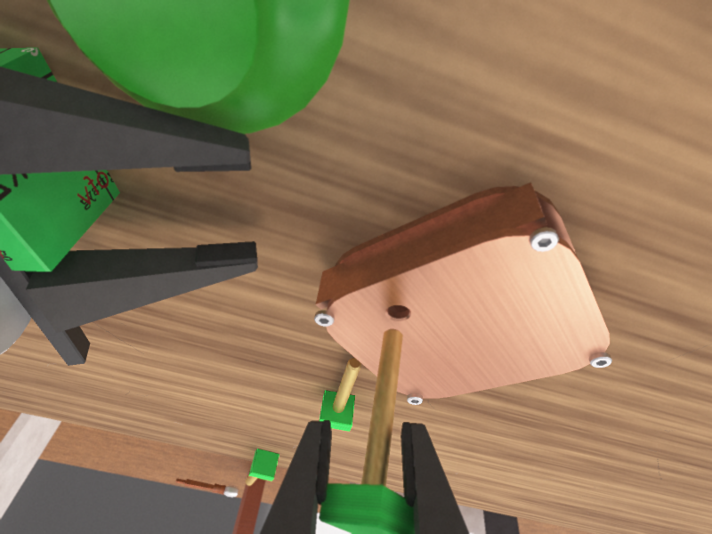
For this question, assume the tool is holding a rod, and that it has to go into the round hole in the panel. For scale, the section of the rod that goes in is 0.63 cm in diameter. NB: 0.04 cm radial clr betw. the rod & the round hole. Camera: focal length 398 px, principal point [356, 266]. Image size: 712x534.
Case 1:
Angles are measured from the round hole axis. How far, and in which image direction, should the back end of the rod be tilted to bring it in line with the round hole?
4° to the right
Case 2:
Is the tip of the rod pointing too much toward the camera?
Yes
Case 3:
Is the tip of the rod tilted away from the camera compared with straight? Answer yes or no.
no
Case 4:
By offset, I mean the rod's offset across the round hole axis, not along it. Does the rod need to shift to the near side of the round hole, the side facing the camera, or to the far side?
near
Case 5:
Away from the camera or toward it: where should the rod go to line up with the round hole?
Toward it
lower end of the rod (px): [393, 332]
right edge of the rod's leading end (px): [400, 333]
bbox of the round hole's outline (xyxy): [387, 306, 409, 320]
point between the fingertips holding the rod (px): [366, 427]
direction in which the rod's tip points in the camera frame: [0.17, -0.75, 0.63]
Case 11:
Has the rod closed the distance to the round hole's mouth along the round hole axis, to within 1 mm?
no
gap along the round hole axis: 3.9 mm
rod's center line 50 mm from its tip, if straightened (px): [386, 505]
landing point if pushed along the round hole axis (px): [393, 323]
